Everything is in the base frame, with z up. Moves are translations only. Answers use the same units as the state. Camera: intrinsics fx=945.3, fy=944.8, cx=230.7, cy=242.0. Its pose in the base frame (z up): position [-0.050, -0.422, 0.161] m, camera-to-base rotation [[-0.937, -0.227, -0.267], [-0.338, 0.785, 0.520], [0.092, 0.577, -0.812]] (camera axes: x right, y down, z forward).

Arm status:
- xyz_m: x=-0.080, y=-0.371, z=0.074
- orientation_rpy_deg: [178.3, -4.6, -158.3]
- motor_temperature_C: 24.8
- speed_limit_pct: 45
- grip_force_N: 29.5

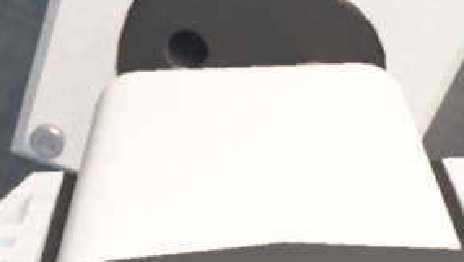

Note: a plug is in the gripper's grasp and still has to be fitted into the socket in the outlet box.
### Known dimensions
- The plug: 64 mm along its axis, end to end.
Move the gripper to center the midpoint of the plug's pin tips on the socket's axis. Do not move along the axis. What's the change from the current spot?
x=0.000, y=0.000, z=0.000
